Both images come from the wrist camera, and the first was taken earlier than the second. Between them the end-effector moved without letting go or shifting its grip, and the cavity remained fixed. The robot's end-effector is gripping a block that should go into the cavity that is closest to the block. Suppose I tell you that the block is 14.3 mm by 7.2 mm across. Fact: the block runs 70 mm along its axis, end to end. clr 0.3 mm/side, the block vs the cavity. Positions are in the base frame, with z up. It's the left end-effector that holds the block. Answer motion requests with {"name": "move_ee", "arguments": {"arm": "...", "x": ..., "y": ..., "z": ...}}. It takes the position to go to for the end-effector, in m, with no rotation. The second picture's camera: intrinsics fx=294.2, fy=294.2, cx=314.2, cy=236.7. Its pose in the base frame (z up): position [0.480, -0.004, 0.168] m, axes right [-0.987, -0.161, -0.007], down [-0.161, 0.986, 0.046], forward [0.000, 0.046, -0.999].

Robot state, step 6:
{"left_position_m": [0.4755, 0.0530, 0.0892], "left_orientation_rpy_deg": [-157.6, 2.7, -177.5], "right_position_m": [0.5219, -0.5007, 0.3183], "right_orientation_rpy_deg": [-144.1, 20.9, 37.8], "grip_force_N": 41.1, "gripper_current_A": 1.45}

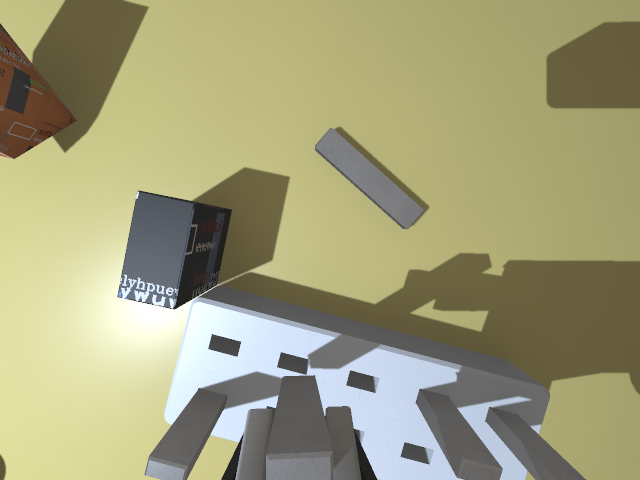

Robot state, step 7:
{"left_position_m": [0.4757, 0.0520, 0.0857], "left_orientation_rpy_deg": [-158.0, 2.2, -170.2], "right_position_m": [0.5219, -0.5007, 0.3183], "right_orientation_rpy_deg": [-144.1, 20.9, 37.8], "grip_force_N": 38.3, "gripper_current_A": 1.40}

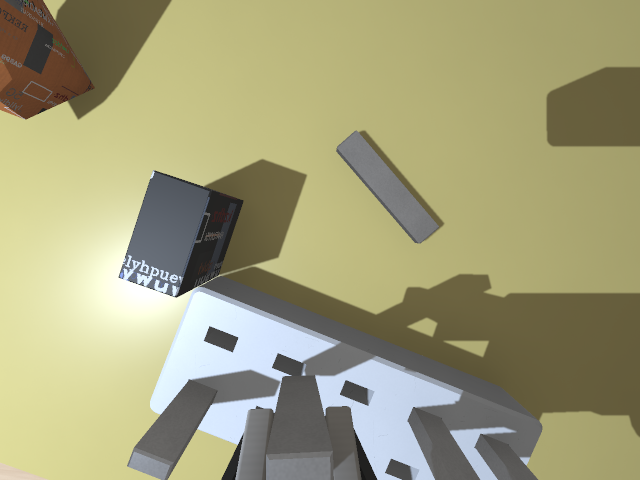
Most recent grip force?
38.3 N
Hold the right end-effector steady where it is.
{"name": "move_ee", "arguments": {"arm": "right", "x": 0.5219, "y": -0.5007, "z": 0.3183}}
